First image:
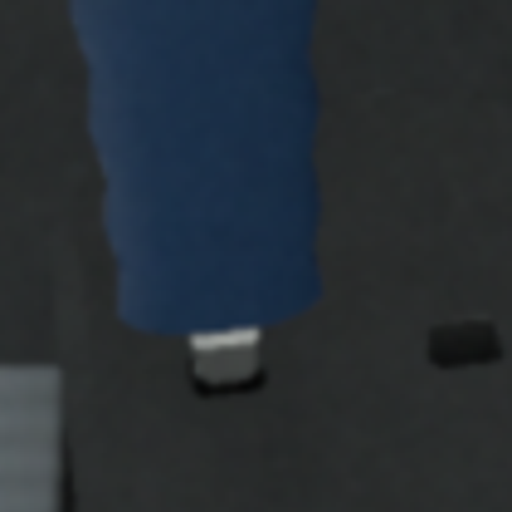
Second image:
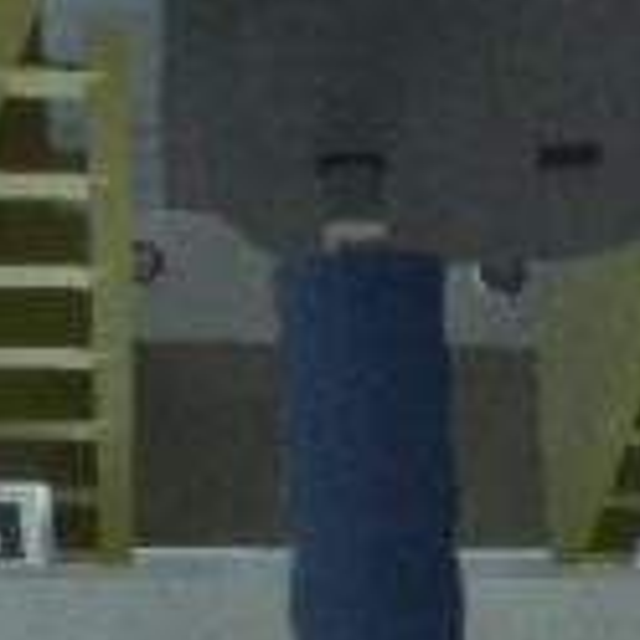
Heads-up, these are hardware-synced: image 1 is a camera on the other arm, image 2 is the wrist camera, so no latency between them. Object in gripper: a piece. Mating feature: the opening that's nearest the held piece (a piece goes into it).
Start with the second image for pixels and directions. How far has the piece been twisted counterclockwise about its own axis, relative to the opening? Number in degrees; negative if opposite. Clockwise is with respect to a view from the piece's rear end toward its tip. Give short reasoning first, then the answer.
Across its tip, its midline runs from [332, 170] to [371, 168]
Matched to the opening, that would run from [332, 170] to [371, 168]
So it's rolled about 0°
=> 0
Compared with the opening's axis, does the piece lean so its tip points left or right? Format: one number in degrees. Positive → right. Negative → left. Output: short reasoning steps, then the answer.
Tip at [352, 169]
20 mm back along its center line: [370, 493]
If it were straight, that would be at [370, 493]
The difference has a component of 0.0 px left
At about 16.67 px/mm, that's 0.0 / 16.67 = 0.0 mm
Its rear end leans asin(0.0 / 20) = 0° that way
=> 0
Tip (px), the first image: [227, 369]
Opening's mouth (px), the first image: [227, 370]
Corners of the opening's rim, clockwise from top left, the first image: [188, 353], [260, 344], [267, 388], [194, 397]
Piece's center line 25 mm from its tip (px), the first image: [198, 36]
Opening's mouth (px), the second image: [352, 167]
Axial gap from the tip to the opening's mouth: 0.1 mm
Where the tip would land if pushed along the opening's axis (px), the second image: [352, 167]
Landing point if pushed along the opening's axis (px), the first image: [227, 370]
